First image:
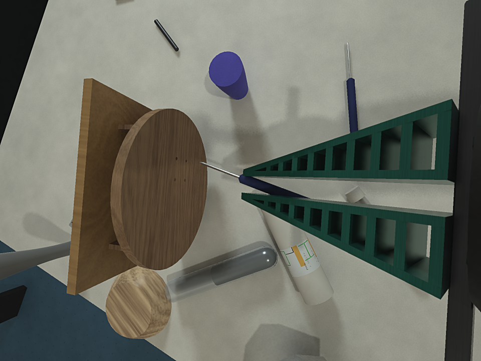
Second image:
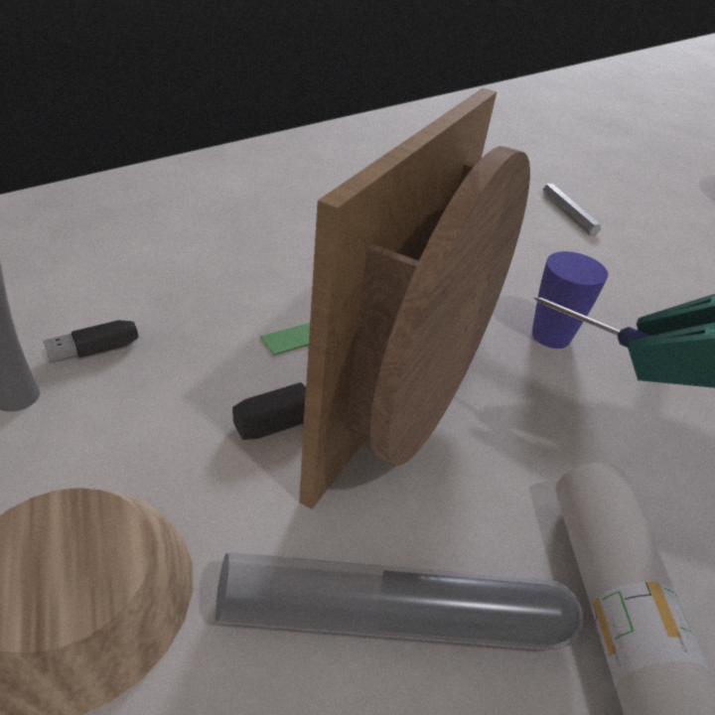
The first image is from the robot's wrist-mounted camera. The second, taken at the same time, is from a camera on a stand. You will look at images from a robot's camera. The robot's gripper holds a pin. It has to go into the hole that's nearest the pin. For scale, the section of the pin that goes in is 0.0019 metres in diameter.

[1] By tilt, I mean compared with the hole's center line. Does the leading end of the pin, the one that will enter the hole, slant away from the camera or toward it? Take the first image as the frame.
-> away
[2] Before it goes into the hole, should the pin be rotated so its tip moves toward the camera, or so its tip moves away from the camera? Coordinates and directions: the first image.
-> It should be rotated so its tip moves toward the camera.
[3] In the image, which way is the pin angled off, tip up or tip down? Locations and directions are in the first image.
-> Tip up
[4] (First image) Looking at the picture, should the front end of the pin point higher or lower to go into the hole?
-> lower
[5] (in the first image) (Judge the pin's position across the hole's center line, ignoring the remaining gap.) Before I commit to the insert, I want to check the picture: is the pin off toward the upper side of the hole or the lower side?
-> It's off toward the lower side in the picture.
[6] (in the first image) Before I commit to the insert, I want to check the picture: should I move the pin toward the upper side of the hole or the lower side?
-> Move it toward the upper side in the picture.
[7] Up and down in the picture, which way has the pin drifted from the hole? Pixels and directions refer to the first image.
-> Down
